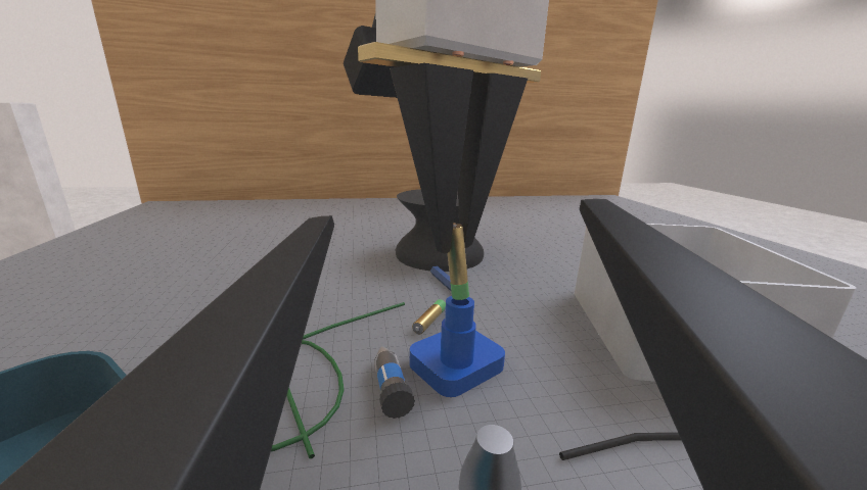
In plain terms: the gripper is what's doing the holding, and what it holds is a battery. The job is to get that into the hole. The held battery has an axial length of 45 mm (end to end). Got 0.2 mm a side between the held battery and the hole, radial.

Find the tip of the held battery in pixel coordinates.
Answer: (460, 296)
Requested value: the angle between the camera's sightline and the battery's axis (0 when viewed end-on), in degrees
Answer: 65
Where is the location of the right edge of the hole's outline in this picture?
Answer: (469, 302)
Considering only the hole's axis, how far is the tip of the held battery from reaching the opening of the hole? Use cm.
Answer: 0.3 cm
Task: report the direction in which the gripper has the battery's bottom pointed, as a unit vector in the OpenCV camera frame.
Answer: [0.12, 0.94, 0.31]
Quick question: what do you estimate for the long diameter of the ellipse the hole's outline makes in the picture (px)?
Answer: 18
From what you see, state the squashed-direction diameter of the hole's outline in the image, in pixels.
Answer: 8
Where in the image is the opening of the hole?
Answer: (460, 301)
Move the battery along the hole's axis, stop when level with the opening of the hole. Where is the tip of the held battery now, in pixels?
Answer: (460, 301)
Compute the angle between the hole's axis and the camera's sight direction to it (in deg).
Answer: 63
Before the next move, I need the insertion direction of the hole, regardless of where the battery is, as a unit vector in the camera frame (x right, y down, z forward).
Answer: [-0.02, 0.94, 0.34]
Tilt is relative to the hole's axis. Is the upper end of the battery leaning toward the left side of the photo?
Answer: Yes
